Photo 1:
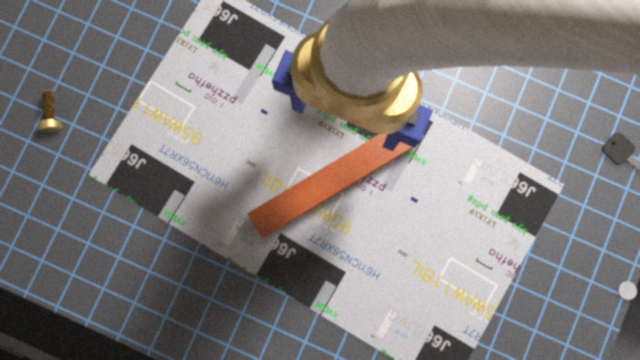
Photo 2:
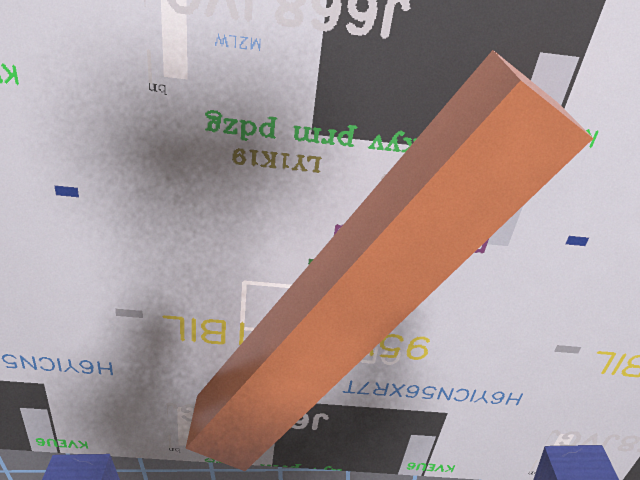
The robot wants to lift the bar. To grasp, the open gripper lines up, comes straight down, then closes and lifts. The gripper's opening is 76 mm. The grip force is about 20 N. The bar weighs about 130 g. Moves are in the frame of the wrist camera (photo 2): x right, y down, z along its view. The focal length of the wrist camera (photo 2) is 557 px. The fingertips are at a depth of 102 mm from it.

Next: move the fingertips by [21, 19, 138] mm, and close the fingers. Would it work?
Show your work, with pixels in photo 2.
Open fingertips: [282, 386] and [459, 383]
Their height above the table: 7 mm
Way in: a finger hits the bar at [277, 439].
Answer: No.
